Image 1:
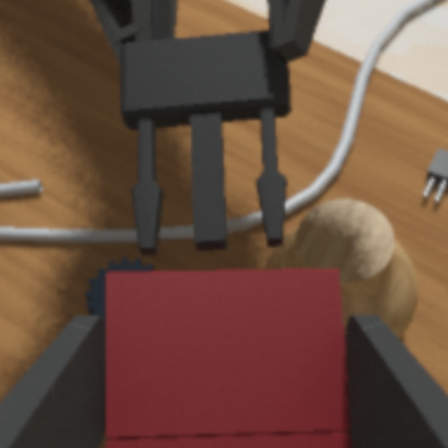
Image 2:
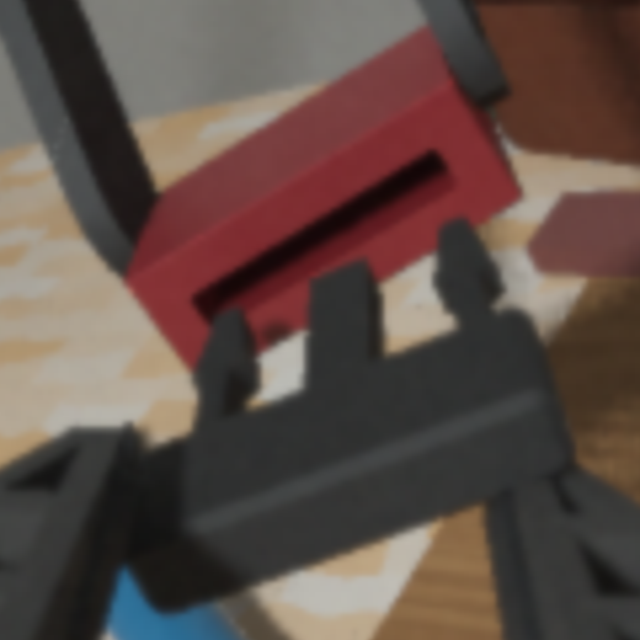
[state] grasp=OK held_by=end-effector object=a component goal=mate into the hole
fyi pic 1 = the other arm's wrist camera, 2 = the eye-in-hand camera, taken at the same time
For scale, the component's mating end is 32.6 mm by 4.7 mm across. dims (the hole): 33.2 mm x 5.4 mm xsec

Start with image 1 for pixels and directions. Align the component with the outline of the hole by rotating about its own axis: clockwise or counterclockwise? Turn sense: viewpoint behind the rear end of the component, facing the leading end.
counterclockwise

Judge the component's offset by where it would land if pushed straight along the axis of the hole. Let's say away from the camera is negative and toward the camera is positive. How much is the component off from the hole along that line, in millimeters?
-3 mm

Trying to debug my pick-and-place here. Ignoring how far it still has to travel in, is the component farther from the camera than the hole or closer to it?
Farther

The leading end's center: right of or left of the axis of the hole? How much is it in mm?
left, 2 mm

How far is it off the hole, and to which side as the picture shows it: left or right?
2 mm to the left

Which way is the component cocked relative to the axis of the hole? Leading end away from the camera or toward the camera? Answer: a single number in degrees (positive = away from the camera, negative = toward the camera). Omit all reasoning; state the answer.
0

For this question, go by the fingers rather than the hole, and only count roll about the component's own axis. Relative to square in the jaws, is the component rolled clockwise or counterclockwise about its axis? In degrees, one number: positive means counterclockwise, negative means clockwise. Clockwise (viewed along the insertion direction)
26
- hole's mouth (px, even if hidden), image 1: (220, 283)
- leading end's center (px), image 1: (211, 247)
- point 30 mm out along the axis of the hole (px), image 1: (214, 148)
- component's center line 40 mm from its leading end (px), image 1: (205, 76)
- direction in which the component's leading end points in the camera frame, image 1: [0.03, 0.96, -0.28]
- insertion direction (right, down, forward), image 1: [0.04, 0.96, -0.28]
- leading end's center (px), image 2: (346, 284)
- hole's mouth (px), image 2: (321, 242)
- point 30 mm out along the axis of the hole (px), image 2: (317, 350)
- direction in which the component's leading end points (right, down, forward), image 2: [0.02, -0.36, 0.93]
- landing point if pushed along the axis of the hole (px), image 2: (346, 255)
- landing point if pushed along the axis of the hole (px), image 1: (212, 288)

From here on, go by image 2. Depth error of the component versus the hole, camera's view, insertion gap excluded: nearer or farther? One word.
farther

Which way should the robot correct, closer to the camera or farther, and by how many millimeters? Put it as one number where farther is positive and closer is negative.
-2 mm
